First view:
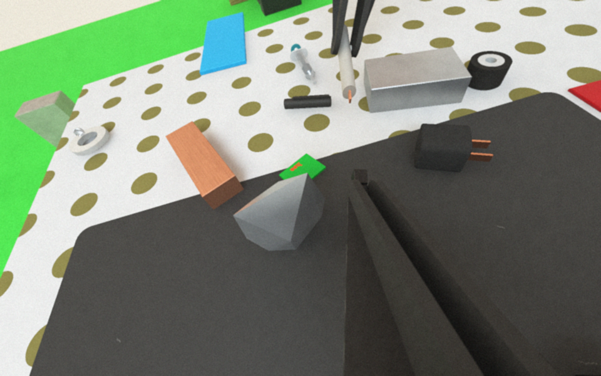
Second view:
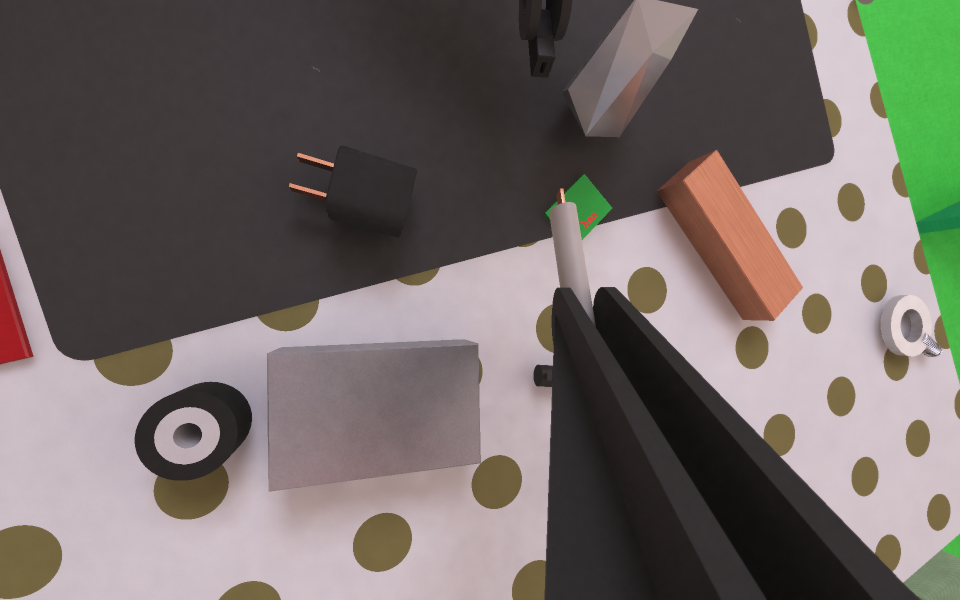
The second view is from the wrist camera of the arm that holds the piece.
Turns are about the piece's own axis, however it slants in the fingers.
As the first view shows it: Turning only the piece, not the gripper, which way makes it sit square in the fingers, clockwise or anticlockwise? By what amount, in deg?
Clockwise, 8°
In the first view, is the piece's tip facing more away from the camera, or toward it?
Toward
